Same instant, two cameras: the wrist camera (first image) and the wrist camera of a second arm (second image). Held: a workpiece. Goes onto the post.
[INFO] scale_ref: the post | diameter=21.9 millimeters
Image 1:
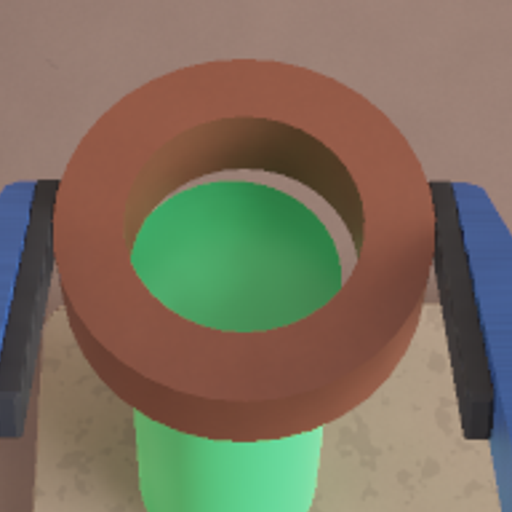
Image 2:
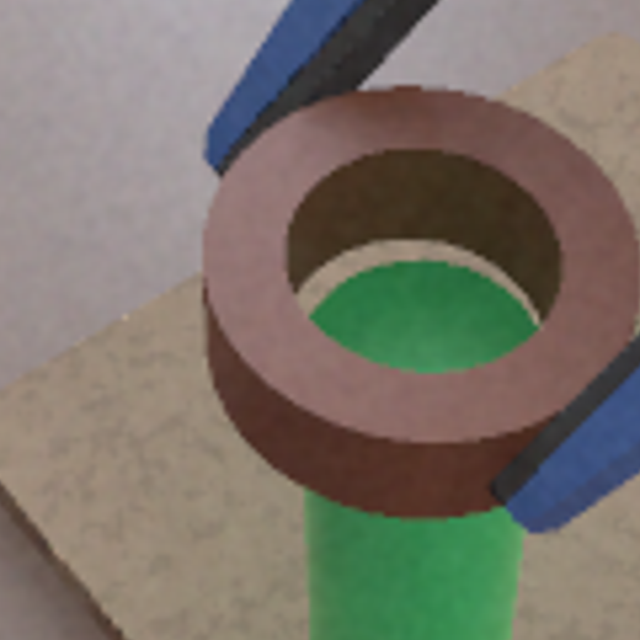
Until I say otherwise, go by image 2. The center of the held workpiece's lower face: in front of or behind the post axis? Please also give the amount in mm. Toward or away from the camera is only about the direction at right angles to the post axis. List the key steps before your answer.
Image 2: bottom at (415, 344), post at (421, 361)
Image 1: bottom at (244, 269), post at (232, 274)
Let g be the gap along the axis, d the offset away from image 2's camera, and s the offset to the right in image 2
s ≈ -0.6 mm
In image 2 it looks 1.4 mm out along the axis: 0.62 g + 0.78 d = 1.4
In image 1 it looks 0.5 mm out along the axis: 0.48 g - 0.53 d - 0.7 s = 0.5
Solving: g = 1.1 mm, d = 0.9 mm
So: 0.9 mm behind
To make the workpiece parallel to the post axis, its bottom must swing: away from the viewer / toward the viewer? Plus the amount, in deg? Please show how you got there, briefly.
If it were straight, the workpiece would be seen about 39° from end-on
It's seen about 40° from end-on
Its top leans 40 - 39 = 1° away from the viewer, so its bottom points toward the viewer
So: 1 degree away
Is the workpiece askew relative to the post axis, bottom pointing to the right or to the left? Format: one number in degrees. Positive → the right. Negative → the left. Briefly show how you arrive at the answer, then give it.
Bottom at (415, 344)
10 mm back along its center line: (423, 261)
If it were straight, that would be at (418, 263)
The difference has a component of 5.7 px to the right
At about 12.2 px/mm, that's 5.7 / 12.2 = 0.5 mm
Its top leans asin(0.5 / 10) = 3° that way, so its bottom points to the left
So: -3
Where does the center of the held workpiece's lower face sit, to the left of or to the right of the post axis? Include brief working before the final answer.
Bottom at (415, 344), post at (421, 361)
Gap along the axis ≈ 1.0 mm
Pushed straight on, it lands at (414, 352)
Its miss has a component of 7.2 px to the left
Scale that way ≈ 11.47 px/mm
Offset = 7.2 / 11.47 = 0.6 mm
So: Left
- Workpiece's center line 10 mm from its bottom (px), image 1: (244, 223)
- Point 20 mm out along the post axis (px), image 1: (235, 167)
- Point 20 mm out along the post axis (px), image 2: (428, 191)
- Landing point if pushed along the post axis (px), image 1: (243, 274)
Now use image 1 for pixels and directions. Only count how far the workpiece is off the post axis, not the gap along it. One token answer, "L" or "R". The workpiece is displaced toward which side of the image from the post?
R
